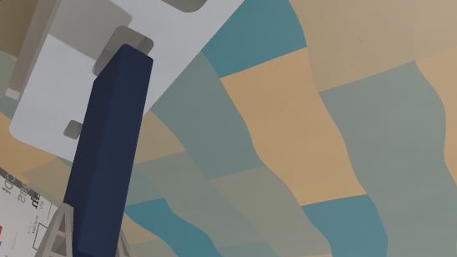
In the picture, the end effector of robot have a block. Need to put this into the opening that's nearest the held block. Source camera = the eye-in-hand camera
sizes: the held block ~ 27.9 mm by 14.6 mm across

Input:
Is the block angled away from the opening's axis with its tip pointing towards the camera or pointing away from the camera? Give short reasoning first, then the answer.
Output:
Tip at (122, 71)
50 mm back along its center line: (99, 172)
If it were straight, that would be at (102, 170)
The difference has a component of 2.8 px away from the camera
At about 1.46 px/mm, that's 2.8 / 1.46 = 1.9 mm
Its back end leans asin(1.9 / 50) = 2° that way, so its tip points towards the camera
Answer: Towards

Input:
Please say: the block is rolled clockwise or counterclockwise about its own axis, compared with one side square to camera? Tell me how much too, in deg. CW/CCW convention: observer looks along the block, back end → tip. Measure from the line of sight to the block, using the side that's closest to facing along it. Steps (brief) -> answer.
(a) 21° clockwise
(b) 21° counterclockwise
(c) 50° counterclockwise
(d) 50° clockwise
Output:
Across its tip, its midline runs from (107, 63) to (136, 79)
Square to the camera, that would run from (105, 68) to (139, 75)
So it's rolled about 21° clockwise
Answer: a

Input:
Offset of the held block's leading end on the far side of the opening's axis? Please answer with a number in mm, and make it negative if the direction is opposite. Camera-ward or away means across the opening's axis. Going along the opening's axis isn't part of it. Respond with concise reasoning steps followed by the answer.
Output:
Tip at (122, 71), opening at (121, 58)
Gap along the axis ≈ 12.5 mm
Pushed straight in, it lands at (126, 50)
Its miss has a component of 8.7 px towards the camera
Scale that way ≈ 1.83 px/mm
Offset = 8.7 / 1.83 = 4.8 mm
Answer: -4.8

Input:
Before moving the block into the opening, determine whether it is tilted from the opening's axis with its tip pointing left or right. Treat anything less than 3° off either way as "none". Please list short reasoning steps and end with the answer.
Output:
Tip at (122, 71)
50 mm back along its center line: (99, 172)
If it were straight, that would be at (102, 170)
The difference has a component of 2.4 px left
At about 2.64 px/mm, that's 2.4 / 2.64 = 0.9 mm
Its back end leans asin(0.9 / 50) = 1° that way, so its tip points right
Answer: none

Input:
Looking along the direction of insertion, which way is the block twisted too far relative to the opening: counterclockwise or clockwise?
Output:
clockwise
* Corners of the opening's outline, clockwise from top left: (119, 22), (156, 41), (123, 88), (89, 72)
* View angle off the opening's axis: 43°
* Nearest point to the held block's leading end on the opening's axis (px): (116, 79)
